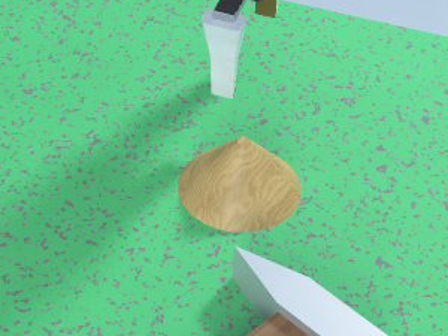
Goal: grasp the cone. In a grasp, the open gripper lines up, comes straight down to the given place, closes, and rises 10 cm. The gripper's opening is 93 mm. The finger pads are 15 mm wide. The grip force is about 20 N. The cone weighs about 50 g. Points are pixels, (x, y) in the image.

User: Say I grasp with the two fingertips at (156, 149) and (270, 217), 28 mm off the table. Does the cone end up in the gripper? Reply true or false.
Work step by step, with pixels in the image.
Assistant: Way in: clear.
Between the pads: nothing. They close 7 mm to the side of it.
Answer: false
